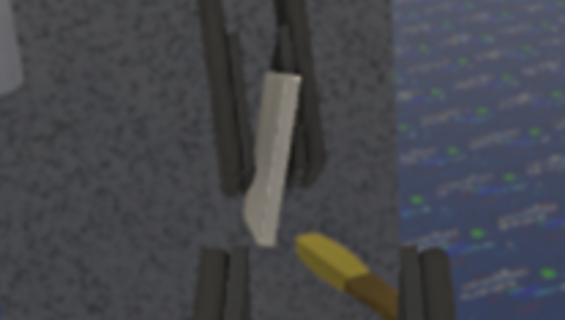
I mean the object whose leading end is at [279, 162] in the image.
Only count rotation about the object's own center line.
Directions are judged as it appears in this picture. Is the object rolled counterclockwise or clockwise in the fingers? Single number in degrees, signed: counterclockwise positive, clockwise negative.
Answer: -15

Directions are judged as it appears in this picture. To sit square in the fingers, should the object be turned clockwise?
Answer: no
